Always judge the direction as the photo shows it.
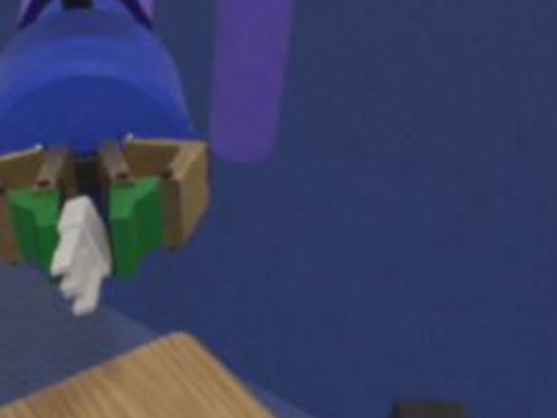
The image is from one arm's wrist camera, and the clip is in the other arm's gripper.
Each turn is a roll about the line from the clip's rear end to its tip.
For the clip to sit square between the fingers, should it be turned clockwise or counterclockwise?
clockwise
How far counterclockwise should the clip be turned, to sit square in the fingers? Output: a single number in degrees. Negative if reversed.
-19
